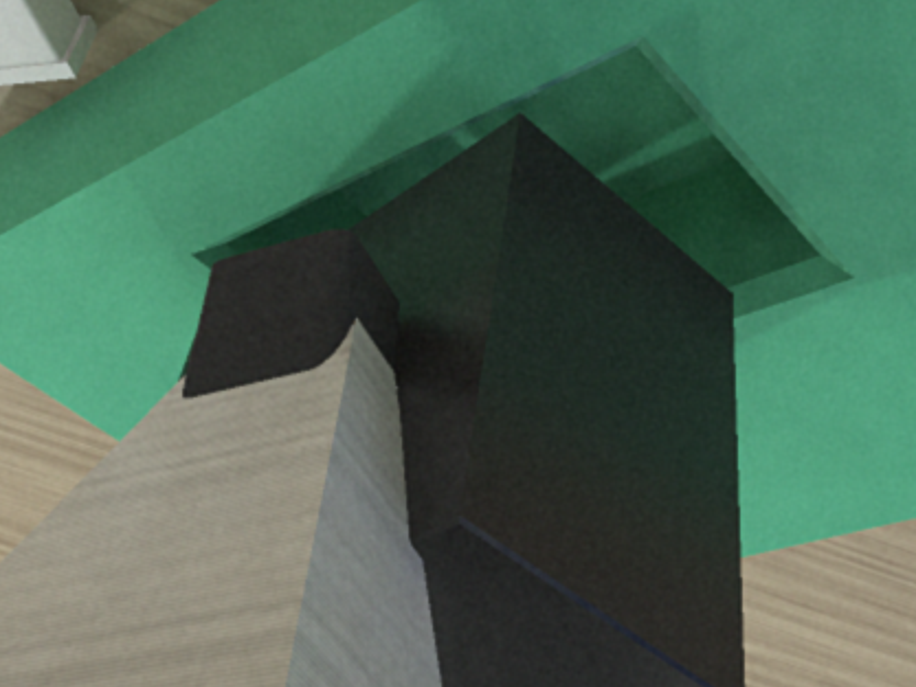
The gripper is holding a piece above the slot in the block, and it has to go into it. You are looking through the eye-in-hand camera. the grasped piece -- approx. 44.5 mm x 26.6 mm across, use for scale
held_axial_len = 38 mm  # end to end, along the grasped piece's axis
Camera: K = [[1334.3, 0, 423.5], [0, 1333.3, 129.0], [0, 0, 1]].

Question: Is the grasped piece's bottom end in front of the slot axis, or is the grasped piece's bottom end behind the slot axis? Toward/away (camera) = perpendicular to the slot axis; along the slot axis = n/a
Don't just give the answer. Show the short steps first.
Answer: Leading end at (448, 312), slot at (507, 265)
Gap along the axis ≈ 3.0 mm
Pushed straight in, it lands at (452, 286)
Its miss has a component of 29.0 px away from the viewer
Scale that way ≈ 6.67 px/mm
Offset = 29.0 / 6.67 = 4.3 mm
Final answer: Behind
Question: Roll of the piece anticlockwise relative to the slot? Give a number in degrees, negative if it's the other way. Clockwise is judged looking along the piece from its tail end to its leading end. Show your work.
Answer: Across its leading end, its midline runs from (341, 232) to (546, 386)
Matched to the slot, that would run from (355, 224) to (533, 392)
So it's rolled about 8° anticlockwise
Final answer: 8
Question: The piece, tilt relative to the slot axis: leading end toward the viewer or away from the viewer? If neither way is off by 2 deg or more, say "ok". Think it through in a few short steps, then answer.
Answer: If it were straight, the piece would be seen about 54° from end-on
It's seen about 49° from end-on
Its tail end leans 54 - 49 = 5° toward the viewer, so its leading end points away from the viewer
Final answer: Away
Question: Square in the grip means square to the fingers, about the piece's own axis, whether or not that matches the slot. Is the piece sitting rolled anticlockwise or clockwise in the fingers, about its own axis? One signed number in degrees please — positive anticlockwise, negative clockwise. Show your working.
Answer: Across its leading end, its midline runs from (341, 232) to (546, 386)
Square in the fingers, that would run from (390, 212) to (499, 401)
So it's rolled about 24° anticlockwise
Final answer: 24
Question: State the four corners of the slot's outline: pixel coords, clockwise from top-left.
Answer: (219, 259), (635, 62), (822, 272), (414, 412)
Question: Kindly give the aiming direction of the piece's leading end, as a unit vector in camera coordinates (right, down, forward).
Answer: [0.15, -0.65, 0.74]
